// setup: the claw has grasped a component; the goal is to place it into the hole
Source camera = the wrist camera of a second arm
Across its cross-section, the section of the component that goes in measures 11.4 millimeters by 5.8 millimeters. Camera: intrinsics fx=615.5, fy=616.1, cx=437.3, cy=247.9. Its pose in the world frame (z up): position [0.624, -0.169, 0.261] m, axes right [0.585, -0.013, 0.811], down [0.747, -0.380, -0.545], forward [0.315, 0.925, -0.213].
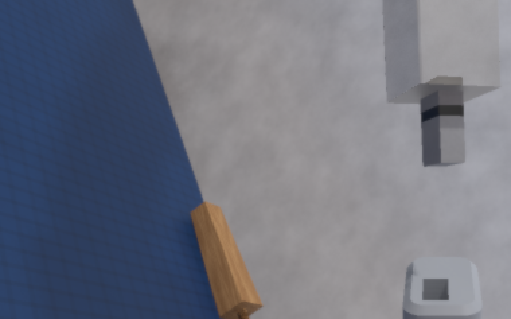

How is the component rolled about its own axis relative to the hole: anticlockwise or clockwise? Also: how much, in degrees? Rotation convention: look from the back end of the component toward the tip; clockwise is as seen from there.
Anticlockwise, 22°

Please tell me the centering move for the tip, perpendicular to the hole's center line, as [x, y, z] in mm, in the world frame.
[-1.1, 0.0, -1.5]

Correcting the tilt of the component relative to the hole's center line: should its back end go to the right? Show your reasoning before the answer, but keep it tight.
Tip at (443, 164)
30 mm back along its center line: (438, 29)
If it were straight, that would be at (444, 24)
The difference has a component of 5.5 px to the left
At about 4.62 px/mm, that's 5.5 / 4.62 = 1.2 mm
Its back end leans asin(1.2 / 30) = 2° that way, so its tip points to the right
=> Yes

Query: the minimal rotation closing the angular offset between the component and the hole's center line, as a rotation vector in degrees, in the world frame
[11, 2, 15]

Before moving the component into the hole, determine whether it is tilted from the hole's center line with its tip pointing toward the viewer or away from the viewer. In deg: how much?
Toward, 18°

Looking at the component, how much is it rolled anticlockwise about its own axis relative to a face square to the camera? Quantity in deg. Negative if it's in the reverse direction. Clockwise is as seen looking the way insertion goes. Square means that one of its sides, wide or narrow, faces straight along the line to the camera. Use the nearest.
23

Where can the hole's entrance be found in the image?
(435, 288)

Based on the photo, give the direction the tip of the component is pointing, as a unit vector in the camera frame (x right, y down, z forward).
[0.04, 1.00, 0.07]

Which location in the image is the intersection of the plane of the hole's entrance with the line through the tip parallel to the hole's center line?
(443, 288)

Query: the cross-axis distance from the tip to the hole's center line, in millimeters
1.8 mm
